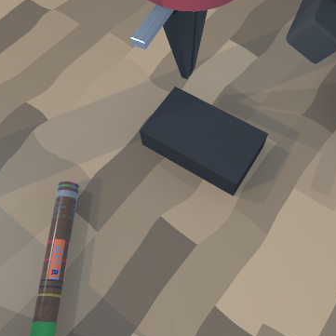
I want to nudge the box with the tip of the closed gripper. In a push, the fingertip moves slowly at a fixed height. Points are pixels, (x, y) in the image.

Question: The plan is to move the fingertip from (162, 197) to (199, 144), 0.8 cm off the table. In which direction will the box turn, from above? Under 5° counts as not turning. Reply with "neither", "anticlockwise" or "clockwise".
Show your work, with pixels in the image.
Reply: In the image, it goes mostly up.
The center of mass is at (203, 139).
The push's line passes through the center of mass.
Pushing up, through the center of mass, slides it with almost no turn.
Answer: neither
